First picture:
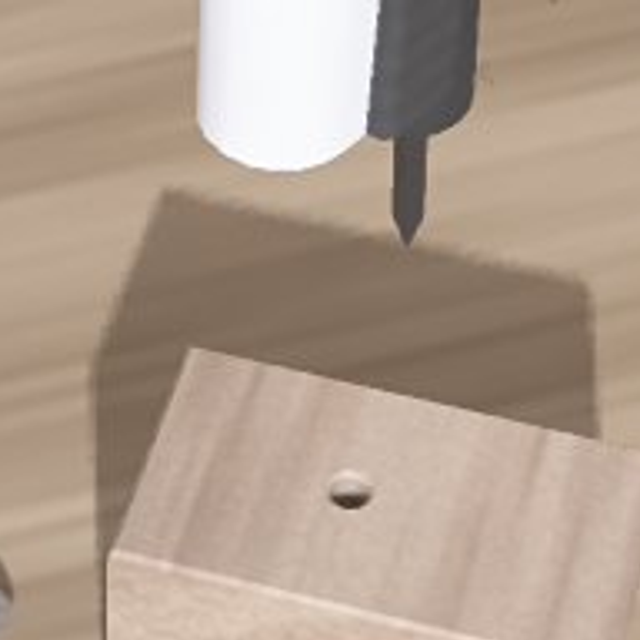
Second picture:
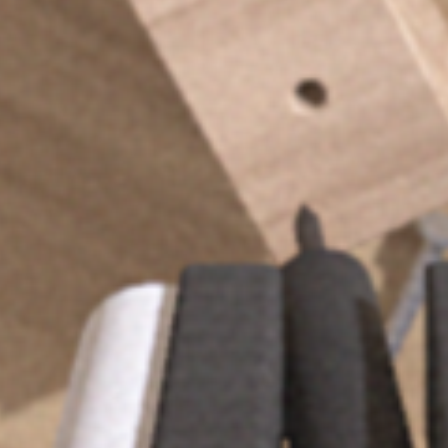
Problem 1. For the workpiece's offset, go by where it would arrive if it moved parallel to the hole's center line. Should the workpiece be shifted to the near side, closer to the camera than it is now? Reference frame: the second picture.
No
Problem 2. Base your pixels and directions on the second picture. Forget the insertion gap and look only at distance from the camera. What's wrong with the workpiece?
Too close to the camera.
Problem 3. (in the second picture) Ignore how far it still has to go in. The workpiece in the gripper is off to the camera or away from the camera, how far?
To the camera, 2 mm.
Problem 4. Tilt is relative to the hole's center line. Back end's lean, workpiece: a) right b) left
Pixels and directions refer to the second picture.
a
